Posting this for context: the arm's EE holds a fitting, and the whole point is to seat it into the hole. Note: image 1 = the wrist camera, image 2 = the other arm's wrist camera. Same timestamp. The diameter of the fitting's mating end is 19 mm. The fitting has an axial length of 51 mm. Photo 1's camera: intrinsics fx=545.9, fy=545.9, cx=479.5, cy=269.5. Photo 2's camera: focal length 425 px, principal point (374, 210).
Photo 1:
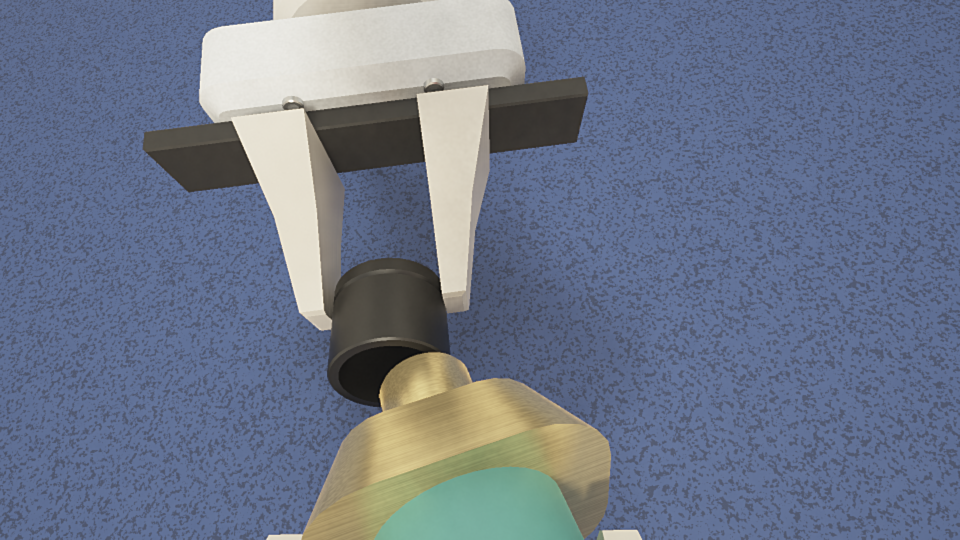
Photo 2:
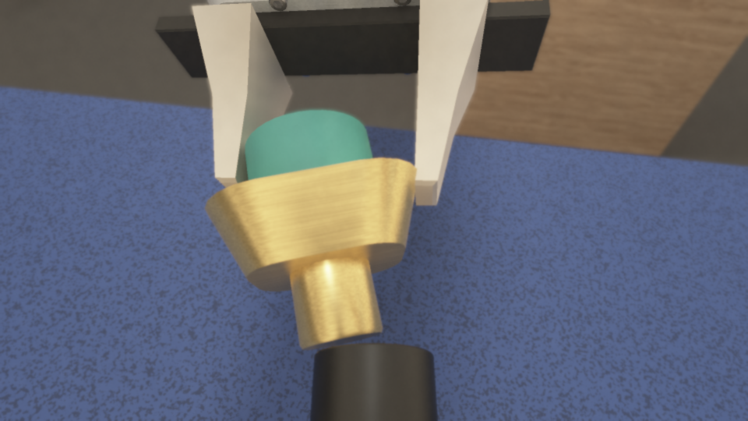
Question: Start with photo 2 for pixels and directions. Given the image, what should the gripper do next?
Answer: Tilt the fitting's back end 12° right and 9° farther from the camera, pivoting on its tip. Move the fitting 7.1 mm right. Then guide it straight in.
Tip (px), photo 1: (424, 384)
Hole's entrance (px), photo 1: (390, 376)
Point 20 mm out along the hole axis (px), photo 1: (390, 467)
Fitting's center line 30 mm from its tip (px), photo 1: (464, 514)
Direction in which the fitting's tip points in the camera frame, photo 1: [-0.30, -0.56, 0.77]
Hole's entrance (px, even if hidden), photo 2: (373, 355)
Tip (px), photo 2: (342, 341)
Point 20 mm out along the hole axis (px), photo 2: (373, 270)
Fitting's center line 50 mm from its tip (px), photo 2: (308, 148)
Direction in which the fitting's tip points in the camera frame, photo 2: [0.21, 0.92, -0.34]
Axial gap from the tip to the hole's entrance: 3.1 mm
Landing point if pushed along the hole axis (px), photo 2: (342, 355)
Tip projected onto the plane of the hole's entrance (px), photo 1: (423, 372)

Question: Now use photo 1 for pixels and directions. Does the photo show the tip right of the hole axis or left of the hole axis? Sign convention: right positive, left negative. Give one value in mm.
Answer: 7.0

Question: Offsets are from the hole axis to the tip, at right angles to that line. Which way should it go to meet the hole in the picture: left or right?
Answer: Left

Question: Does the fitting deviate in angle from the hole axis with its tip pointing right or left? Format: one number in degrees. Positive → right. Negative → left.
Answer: -10

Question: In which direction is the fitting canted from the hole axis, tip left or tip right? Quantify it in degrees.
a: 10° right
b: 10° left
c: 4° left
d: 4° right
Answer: b
